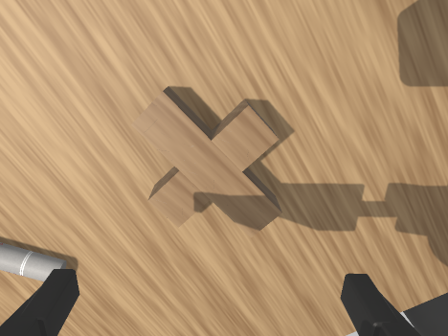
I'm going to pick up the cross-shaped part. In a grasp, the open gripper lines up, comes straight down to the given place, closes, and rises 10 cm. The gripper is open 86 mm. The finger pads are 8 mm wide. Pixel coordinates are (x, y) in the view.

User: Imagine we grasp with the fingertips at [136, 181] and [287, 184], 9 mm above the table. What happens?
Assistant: It's held firmly, and lifts cleanly.
